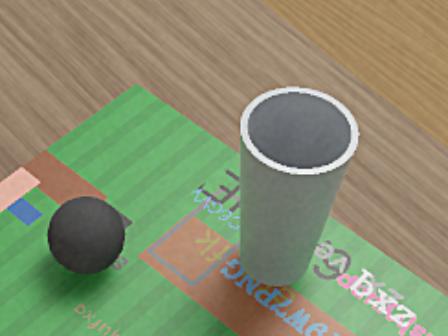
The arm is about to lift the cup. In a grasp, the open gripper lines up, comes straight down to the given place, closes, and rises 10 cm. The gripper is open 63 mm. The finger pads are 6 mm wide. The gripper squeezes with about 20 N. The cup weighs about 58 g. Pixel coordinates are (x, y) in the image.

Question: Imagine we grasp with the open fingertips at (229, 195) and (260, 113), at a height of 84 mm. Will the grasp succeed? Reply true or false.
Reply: false
